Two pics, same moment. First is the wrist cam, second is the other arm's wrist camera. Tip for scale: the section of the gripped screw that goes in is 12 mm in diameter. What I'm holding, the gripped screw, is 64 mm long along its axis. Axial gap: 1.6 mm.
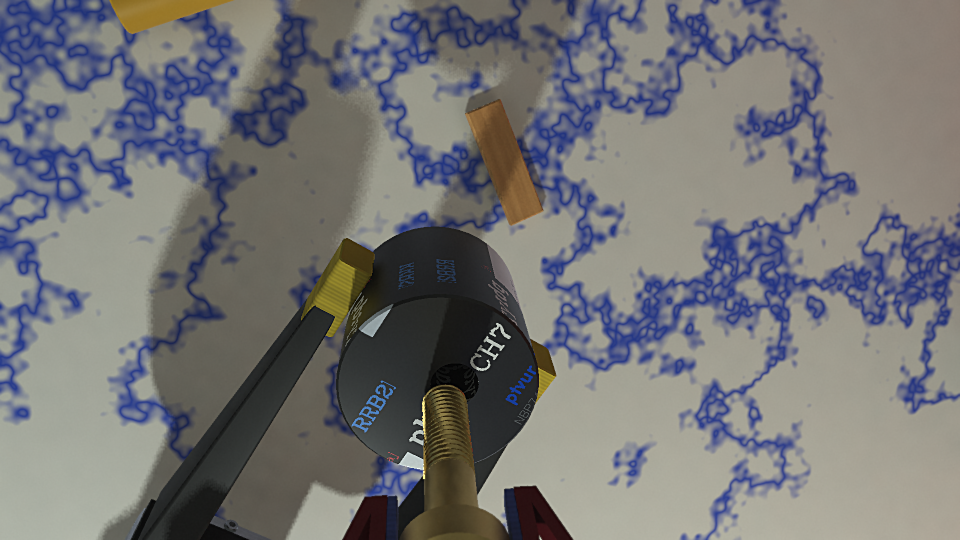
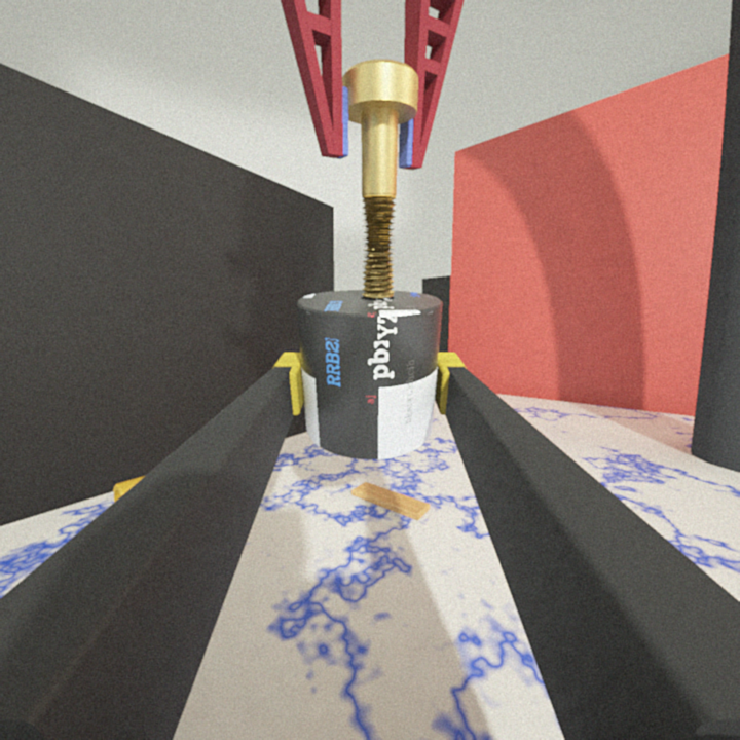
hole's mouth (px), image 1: x=454, y=384
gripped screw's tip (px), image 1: x=444, y=402
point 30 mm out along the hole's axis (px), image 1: x=460, y=452
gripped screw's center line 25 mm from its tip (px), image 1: x=448, y=459
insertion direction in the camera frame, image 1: [-0.08, -0.38, 0.92]
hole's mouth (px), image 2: x=377, y=297
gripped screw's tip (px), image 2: x=378, y=295
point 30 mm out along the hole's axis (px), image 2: x=378, y=211
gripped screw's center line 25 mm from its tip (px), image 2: x=378, y=221
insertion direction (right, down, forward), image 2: [0.00, 0.93, 0.37]
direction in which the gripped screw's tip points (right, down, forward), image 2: [0.00, 0.93, 0.37]
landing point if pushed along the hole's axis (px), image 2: x=378, y=300
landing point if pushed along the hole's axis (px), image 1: x=444, y=399

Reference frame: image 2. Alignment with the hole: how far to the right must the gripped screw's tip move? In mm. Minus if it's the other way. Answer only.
0

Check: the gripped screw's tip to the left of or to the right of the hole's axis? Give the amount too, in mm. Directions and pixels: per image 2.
0 mm

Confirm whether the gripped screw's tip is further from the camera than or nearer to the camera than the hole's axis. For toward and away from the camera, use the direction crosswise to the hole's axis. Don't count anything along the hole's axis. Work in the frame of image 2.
nearer
